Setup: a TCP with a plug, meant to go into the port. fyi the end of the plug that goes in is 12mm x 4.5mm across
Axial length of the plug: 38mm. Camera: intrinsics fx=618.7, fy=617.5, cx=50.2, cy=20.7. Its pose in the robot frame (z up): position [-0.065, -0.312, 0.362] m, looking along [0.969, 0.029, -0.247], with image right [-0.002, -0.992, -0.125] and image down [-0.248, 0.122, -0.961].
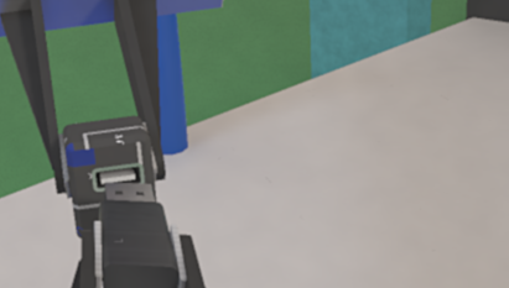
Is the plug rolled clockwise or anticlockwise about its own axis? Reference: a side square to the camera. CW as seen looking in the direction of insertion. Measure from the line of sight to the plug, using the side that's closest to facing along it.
clockwise
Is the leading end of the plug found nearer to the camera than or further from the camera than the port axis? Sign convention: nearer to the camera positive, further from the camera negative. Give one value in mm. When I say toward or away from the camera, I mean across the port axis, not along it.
2
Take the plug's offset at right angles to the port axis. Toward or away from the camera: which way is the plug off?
Toward the camera
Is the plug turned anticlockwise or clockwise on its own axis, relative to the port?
clockwise
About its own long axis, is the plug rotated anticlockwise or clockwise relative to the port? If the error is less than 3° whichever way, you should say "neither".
clockwise
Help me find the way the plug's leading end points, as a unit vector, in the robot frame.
[1.00, -0.05, -0.04]
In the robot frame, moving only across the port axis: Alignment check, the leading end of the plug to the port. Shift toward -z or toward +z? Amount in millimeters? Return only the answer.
-z, 2 mm
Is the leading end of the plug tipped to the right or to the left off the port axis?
right
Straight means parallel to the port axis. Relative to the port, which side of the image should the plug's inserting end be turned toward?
Left
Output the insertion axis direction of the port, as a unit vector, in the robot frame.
[1.00, 0.04, -0.04]
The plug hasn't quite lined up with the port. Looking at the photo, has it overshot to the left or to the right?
It has overshot to the right.
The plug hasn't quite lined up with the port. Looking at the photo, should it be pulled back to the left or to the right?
It should be pulled back to the left.
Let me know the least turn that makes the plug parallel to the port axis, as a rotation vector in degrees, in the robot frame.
[0, 0, 5]
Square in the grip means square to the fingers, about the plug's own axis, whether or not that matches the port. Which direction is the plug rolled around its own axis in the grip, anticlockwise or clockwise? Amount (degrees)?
0°
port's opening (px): (118, 177)
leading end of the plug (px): (127, 190)
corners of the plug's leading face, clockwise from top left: (105, 181), (151, 183), (150, 199), (104, 197)
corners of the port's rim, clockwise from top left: (94, 172), (139, 166), (141, 182), (97, 188)
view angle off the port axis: 27°
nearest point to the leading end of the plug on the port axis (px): (124, 198)
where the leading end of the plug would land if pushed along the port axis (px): (120, 170)
